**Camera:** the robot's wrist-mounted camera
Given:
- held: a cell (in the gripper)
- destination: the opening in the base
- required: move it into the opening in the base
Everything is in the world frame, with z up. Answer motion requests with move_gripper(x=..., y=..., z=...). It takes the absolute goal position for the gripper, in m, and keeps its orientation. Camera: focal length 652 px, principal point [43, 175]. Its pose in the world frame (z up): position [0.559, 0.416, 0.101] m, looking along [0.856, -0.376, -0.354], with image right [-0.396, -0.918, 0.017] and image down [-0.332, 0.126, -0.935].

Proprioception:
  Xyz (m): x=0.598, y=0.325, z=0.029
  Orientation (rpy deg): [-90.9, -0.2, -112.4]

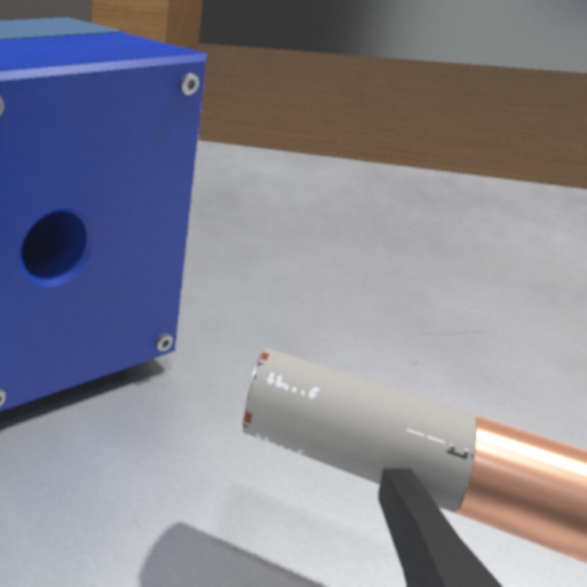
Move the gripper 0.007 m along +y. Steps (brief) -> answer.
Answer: Now at x=0.598, y=0.325, z=0.029
Move by x=0.000, y=0.007, z=0.000
x: 0.598 + 0.000 = 0.598
y: 0.325 + 0.007 = 0.332
z: 0.029 + 0.000 = 0.029
So: move_gripper(x=0.598, y=0.332, z=0.029)
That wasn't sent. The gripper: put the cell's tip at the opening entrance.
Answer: move_gripper(x=0.637, y=0.343, z=0.040)
